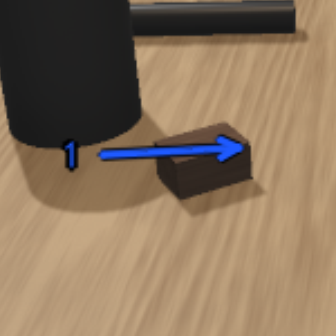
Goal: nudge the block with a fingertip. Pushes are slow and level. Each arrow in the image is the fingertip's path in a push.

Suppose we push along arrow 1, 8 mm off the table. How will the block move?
It slides, and turns clockwise by about 20° (seen from above).
